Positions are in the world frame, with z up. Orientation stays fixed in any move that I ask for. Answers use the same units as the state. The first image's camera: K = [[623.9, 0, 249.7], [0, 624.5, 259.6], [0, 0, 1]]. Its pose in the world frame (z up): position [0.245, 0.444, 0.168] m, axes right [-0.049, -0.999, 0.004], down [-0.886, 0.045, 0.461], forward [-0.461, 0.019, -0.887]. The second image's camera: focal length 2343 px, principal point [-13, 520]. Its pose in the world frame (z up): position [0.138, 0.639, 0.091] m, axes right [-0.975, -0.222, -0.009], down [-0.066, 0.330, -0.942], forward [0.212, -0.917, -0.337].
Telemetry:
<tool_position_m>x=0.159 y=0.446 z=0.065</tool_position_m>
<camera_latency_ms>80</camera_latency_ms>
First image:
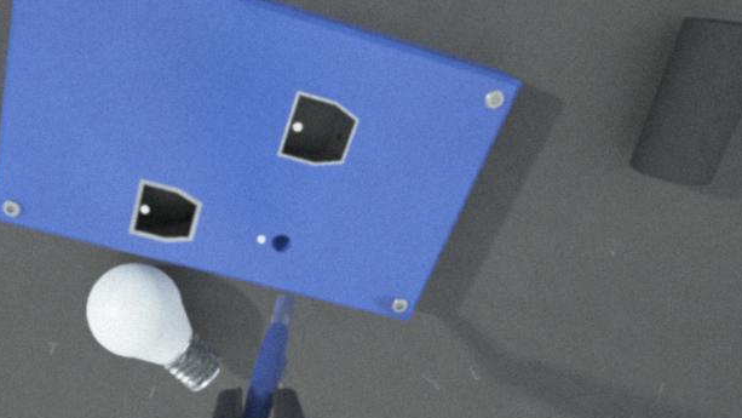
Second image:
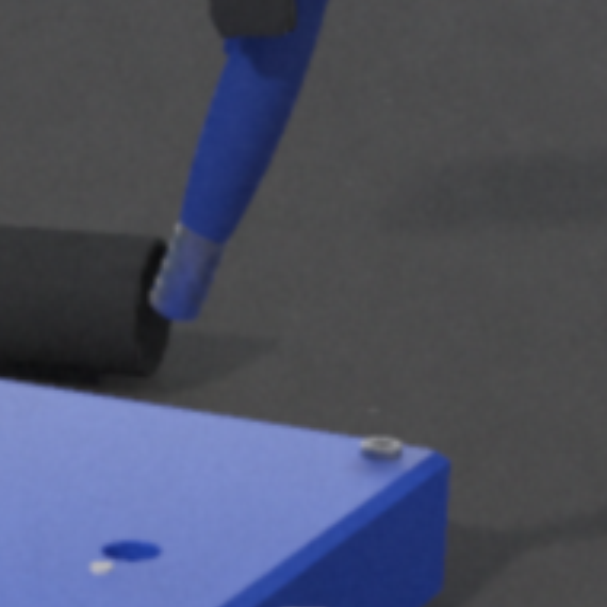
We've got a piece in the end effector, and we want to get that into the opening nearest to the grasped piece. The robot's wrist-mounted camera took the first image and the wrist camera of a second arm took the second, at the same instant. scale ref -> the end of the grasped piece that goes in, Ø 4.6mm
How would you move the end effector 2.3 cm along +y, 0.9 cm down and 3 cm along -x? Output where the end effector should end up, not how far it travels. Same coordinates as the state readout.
x=0.129 y=0.469 z=0.056
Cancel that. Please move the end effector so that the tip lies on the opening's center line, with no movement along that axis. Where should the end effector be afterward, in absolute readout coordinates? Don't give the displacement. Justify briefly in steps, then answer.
Now at x=0.159 y=0.446 z=0.065
Move by x=0.004 y=0.000 z=0.000
x: 0.159 + 0.004 = 0.163
y: 0.446 + 0.000 = 0.446
z: 0.065 + 0.000 = 0.065
Answer: x=0.163 y=0.446 z=0.065
